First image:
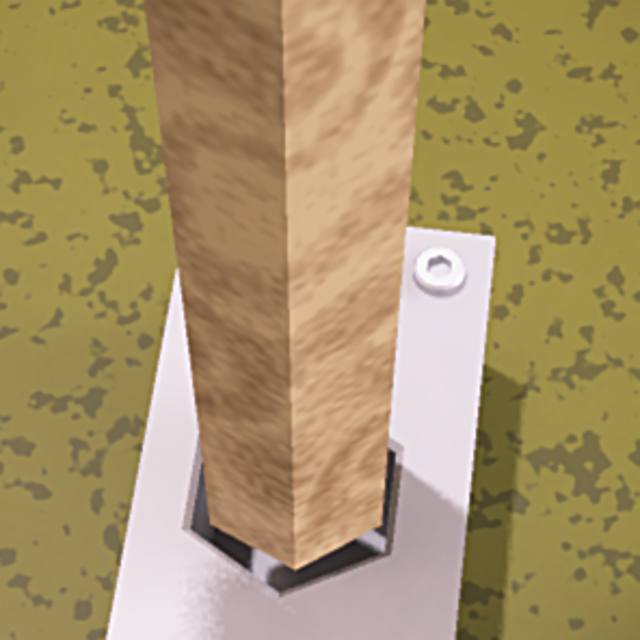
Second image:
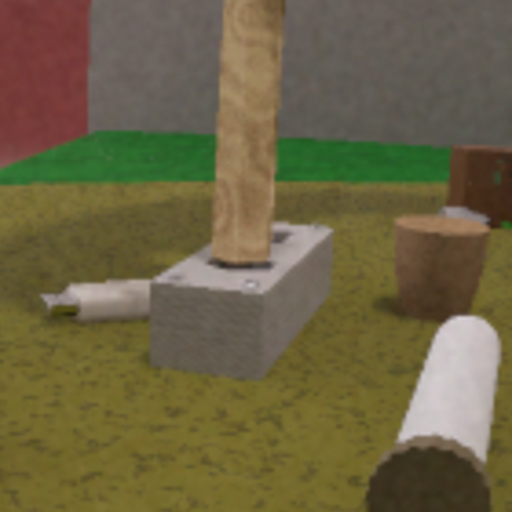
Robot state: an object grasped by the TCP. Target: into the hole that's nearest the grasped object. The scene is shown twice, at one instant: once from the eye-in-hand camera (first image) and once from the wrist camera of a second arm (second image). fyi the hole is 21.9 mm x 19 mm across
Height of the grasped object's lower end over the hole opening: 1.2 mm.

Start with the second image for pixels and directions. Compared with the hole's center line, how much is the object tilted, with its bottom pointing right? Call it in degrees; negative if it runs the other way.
-1
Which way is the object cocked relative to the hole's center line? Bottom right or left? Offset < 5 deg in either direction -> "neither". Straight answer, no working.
neither
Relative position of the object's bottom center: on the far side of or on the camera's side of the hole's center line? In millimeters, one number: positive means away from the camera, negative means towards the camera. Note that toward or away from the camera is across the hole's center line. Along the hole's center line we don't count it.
0.3
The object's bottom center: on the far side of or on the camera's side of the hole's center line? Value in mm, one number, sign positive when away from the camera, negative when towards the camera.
0.3
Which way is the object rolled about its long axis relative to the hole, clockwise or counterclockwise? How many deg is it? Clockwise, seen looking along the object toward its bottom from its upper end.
counterclockwise, 7 deg
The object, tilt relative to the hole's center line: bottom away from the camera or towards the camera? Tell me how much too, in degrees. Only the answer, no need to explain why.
0 deg
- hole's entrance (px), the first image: [294, 487]
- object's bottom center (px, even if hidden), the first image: [296, 484]
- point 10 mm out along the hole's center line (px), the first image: [294, 440]
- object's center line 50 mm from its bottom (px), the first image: [290, 183]
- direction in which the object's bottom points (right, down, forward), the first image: [0.00, 0.41, 0.91]
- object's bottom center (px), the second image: [241, 258]
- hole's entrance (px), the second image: [242, 262]
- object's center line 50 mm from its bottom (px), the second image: [249, 94]
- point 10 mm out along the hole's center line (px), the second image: [243, 230]
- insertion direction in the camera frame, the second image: [-0.05, 0.96, 0.28]
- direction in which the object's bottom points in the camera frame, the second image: [-0.06, 0.96, 0.28]
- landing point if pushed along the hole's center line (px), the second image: [241, 262]
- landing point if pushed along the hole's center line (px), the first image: [296, 489]
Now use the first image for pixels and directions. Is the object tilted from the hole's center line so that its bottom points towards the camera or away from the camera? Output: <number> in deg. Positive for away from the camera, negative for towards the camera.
1
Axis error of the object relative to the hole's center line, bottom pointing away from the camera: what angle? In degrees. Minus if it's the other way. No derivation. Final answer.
1
